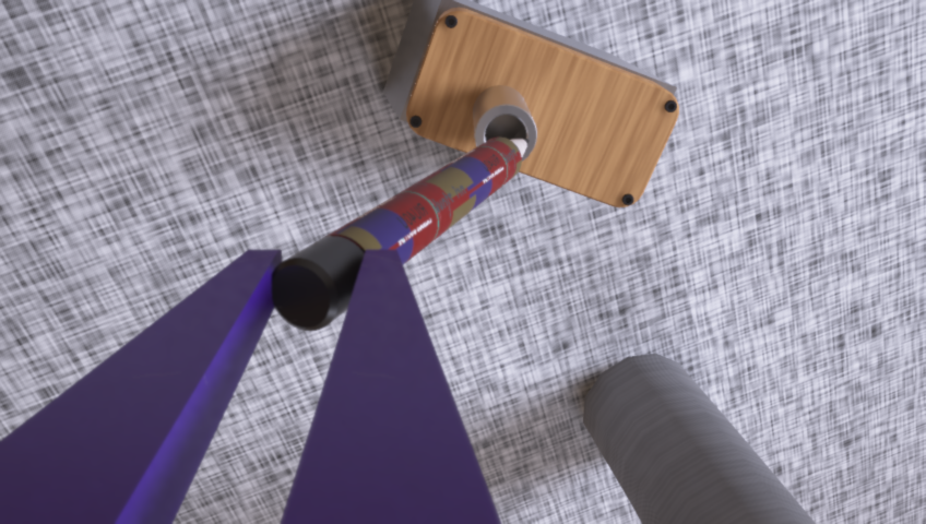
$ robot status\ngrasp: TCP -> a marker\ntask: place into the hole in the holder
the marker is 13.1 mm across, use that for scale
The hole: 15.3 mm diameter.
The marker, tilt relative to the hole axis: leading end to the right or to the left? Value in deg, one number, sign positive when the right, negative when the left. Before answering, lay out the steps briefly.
Leading end at [527, 140]
50 mm back along its center line: [480, 173]
If it were straight, that would be at [541, 180]
The difference has a component of 60.6 px to the left
At about 3.69 px/mm, that's 60.6 / 3.69 = 16.4 mm
Its back end leans asin(16.4 / 50) = 19° that way, so its leading end points to the right
Answer: 19
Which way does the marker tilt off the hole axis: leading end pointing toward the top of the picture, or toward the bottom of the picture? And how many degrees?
Down, 1°
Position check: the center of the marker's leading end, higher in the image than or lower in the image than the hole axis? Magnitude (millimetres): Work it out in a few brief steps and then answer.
Leading end at [527, 140], hole at [505, 135]
Gap along the axis ≈ 32.9 mm
Pushed straight in, it lands at [520, 121]
Its miss has a component of 14.2 px toward the top of the picture
Scale that way ≈ 2.72 px/mm
Offset = 14.2 / 2.72 = 5.2 mm
Answer: Higher, 5.2 mm
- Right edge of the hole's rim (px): [526, 135]
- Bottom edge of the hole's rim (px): [505, 156]
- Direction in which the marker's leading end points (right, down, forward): [0.32, -0.31, 0.89]
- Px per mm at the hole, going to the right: 2.7
